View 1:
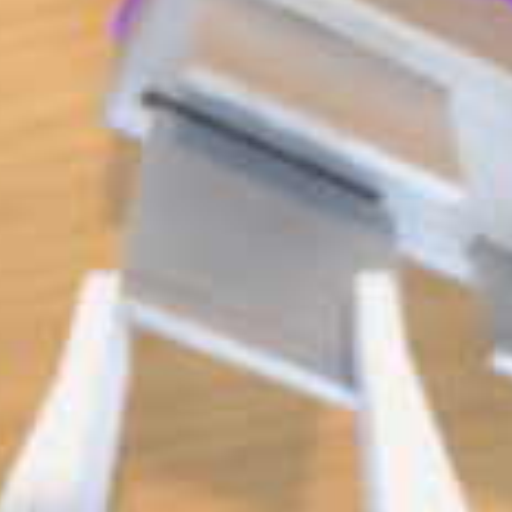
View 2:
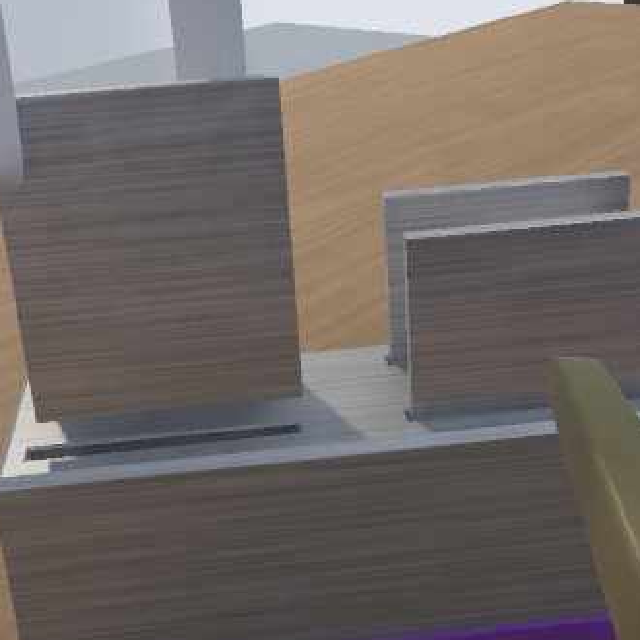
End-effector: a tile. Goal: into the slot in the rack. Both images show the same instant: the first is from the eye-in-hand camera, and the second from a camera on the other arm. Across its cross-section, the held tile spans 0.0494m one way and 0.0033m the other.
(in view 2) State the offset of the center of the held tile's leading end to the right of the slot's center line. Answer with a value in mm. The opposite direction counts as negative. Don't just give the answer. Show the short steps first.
Leading end at (170, 406), slot at (163, 440)
Gap along the axis ≈ 6.1 mm
Pushed straight in, it lands at (174, 435)
Its miss has a component of 11.0 px to the right
Scale that way ≈ 5.36 px/mm
Offset = 11.0 / 5.36 = 2.1 mm
So: 2.1

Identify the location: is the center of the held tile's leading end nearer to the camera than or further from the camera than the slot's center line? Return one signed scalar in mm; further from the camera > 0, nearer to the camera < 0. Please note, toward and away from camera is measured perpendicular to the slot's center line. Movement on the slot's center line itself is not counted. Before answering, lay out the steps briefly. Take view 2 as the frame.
View 2: leading end at (170, 406), slot at (163, 440)
View 1: leading end at (275, 166), slot at (263, 153)
Let g be the gap along the axis, d the offset away from view 2's camera, and s the offset to the right in view 2
s ≈ 2.0 mm
In view 2 it looks 6.0 mm out along the axis: 0.88 g + 0.47 d = 6.0
In view 1 it looks 2.4 mm out along the axis: 0.49 g - 0.83 d + 0.28 s = 2.4
Solving: g = 6.1 mm, d = 1.4 mm
So: 1.4

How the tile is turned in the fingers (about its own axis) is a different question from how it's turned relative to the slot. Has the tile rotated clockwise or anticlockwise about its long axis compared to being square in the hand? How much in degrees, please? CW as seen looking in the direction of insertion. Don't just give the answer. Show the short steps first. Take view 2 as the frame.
Across its leading end, its midline runs from (37, 419) to (302, 393)
Square in the fingers, that would run from (45, 447) to (283, 369)
So it's rolled about 27° clockwise
So: 27° clockwise
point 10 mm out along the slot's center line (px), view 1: (261, 179)
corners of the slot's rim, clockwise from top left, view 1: (146, 89), (384, 196), (373, 213), (137, 107)
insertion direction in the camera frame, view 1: [0.02, -0.59, 0.81]
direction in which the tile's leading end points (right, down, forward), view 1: [0.02, -0.59, 0.81]
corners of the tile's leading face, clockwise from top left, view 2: (38, 415), (301, 389), (303, 397), (36, 423)
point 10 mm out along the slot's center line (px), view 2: (157, 392)
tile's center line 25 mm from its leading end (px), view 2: (155, 281)
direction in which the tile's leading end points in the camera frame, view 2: [0.06, 0.92, 0.40]
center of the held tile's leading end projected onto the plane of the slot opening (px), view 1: (276, 150)
